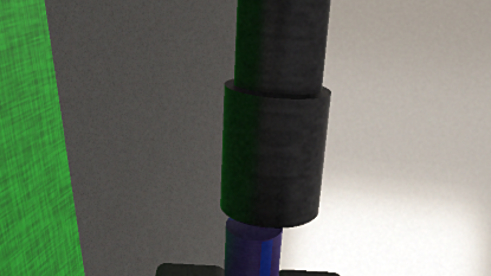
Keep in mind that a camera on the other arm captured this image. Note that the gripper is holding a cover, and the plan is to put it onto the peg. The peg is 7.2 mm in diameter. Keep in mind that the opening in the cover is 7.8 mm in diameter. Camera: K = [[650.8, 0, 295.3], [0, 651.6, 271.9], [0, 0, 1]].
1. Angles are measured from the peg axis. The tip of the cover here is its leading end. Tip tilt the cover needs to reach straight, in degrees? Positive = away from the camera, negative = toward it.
+8°
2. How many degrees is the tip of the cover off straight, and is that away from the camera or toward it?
8°, toward the camera
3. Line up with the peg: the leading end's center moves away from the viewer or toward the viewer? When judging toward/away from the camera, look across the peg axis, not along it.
away
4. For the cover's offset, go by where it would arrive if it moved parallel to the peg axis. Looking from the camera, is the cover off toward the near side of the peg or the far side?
Near side
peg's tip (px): (254, 225)
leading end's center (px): (269, 210)
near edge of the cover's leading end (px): (268, 229)
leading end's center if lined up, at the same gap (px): (255, 202)
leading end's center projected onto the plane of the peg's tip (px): (267, 233)
